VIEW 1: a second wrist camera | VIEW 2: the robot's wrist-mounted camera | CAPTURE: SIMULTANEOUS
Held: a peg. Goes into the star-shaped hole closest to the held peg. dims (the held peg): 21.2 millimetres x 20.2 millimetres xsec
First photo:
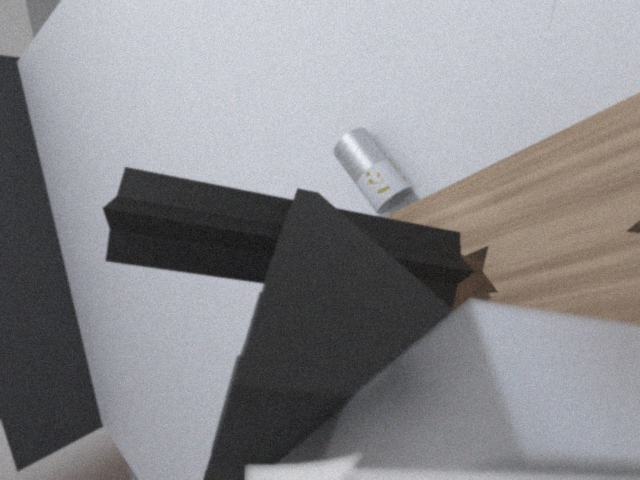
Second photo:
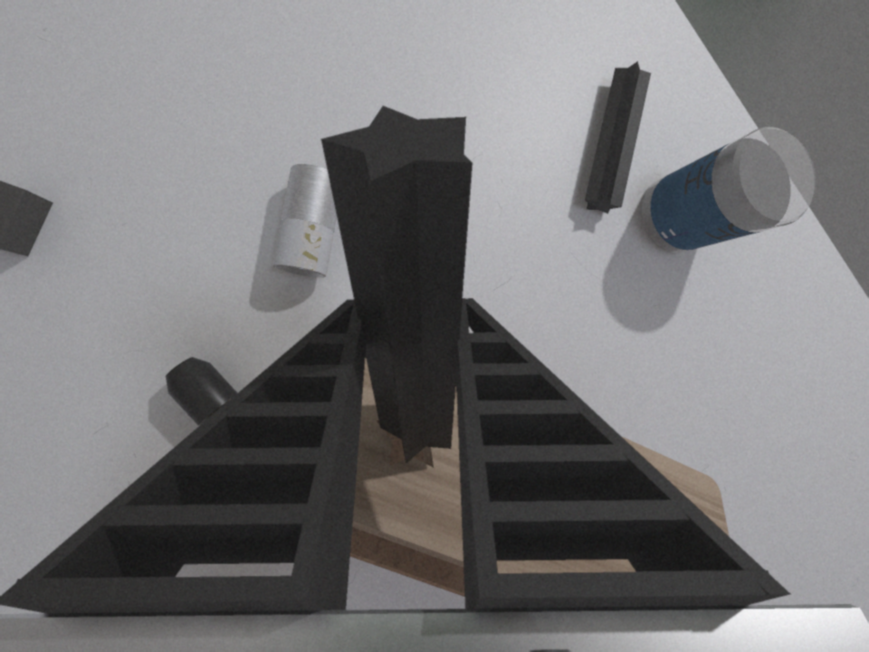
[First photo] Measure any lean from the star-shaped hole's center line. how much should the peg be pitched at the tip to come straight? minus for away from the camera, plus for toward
-19°

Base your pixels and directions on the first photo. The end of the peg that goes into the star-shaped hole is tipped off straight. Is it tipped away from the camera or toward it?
toward

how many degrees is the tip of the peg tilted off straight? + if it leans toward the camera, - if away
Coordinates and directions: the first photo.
+19°

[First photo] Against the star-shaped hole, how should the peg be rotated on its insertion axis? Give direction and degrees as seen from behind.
Clockwise 14°

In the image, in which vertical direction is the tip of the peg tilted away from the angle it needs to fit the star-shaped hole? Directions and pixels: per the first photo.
Up
